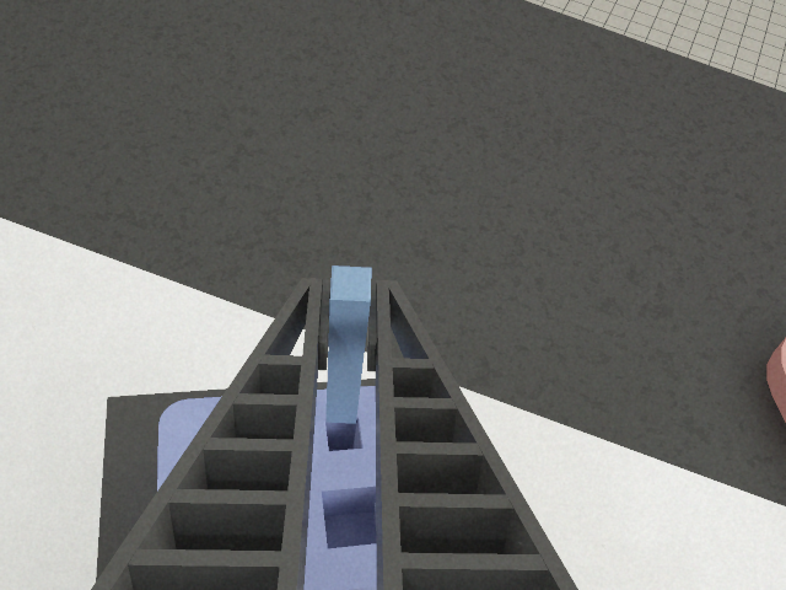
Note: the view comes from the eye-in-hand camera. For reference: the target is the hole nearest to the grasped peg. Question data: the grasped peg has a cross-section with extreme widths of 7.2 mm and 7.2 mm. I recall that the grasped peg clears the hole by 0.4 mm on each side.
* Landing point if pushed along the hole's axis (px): (340, 418)

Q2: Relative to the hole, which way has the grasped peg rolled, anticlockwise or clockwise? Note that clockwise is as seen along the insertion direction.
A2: Clockwise

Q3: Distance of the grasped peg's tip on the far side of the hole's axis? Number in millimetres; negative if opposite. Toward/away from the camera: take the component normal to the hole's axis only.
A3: 4.2

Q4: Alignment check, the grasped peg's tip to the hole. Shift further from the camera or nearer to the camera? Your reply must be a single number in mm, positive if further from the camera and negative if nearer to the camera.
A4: -4.2

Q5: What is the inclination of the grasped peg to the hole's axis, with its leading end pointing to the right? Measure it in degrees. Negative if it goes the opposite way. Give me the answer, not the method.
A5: 1.3
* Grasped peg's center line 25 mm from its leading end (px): (345, 363)

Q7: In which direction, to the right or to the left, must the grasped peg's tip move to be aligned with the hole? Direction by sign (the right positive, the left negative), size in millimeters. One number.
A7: 1.3
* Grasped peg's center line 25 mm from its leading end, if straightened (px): (349, 350)
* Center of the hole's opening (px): (343, 434)

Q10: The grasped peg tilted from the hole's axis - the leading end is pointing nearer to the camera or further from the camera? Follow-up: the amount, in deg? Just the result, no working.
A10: 7.4 degrees further

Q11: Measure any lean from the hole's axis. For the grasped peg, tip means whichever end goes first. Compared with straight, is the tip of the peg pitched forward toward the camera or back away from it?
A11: The tip is pitched back away from the camera.
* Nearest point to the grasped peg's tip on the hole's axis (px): (344, 425)

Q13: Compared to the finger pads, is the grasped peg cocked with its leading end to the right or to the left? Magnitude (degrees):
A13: 1.3 degrees left
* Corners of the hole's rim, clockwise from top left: (325, 421), (357, 418), (362, 447), (328, 450)
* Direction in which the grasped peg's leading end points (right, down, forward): [-0.08, 0.51, 0.86]
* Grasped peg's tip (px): (341, 409)
